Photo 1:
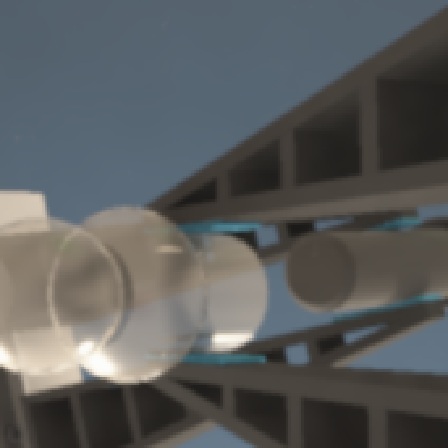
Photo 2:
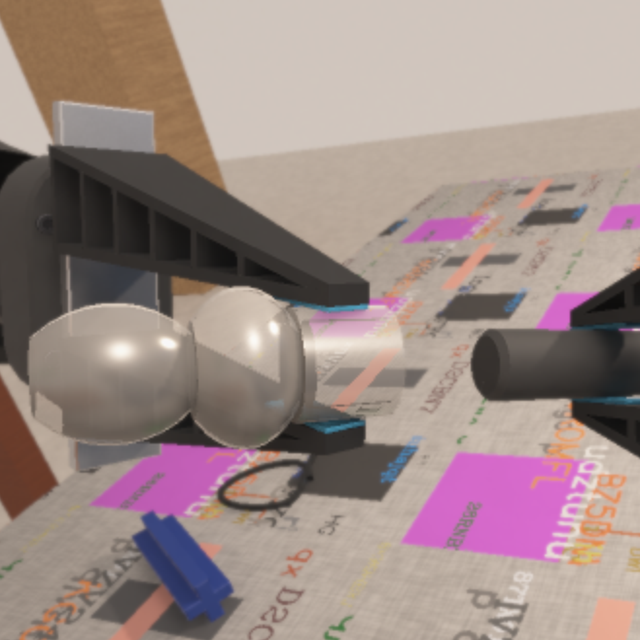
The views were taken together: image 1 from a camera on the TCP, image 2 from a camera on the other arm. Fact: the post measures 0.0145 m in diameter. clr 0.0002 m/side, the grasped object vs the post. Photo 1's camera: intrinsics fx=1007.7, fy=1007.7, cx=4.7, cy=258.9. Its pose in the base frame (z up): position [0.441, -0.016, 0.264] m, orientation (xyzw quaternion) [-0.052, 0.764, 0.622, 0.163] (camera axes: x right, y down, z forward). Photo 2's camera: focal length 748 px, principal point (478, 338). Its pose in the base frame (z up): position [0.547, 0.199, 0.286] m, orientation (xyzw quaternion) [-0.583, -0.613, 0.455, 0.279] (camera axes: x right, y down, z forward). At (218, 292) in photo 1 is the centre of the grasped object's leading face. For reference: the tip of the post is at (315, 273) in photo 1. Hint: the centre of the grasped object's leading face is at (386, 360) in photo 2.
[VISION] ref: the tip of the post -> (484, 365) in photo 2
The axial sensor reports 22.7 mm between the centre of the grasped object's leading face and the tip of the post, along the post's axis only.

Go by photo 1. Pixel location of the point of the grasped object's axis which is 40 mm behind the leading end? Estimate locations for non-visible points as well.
(52, 295)
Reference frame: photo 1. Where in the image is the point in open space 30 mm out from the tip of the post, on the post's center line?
(214, 281)
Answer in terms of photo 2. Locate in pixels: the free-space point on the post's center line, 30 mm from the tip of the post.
(336, 366)
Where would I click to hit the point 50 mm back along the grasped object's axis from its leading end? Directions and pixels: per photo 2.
(59, 376)
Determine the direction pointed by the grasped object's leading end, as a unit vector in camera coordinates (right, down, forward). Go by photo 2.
[0.89, -0.03, 0.45]
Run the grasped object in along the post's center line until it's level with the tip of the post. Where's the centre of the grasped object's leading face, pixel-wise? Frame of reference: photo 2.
(497, 359)
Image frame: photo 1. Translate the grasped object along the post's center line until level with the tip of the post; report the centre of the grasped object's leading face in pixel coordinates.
(292, 285)
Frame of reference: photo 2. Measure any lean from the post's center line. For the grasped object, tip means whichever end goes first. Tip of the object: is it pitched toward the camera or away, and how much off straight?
Toward, 2°
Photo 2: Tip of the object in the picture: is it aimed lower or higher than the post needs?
higher
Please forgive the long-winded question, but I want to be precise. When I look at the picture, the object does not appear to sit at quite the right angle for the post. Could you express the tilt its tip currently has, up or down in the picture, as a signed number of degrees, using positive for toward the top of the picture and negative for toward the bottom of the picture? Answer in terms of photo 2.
+2°
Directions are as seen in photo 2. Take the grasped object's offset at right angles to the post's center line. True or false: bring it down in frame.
True
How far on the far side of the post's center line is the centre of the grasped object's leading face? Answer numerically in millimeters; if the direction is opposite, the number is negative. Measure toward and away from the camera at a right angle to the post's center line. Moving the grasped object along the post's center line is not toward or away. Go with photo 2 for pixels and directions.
-5.0
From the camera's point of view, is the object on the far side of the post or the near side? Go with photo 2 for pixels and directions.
The near side
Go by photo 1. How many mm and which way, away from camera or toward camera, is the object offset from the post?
4.8 mm away from the camera.
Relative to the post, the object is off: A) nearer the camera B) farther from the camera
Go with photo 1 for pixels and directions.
B
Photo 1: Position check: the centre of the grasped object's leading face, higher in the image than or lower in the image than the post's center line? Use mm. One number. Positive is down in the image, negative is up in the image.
1.9
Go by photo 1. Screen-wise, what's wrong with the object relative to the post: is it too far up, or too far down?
It's too far down on the screen.
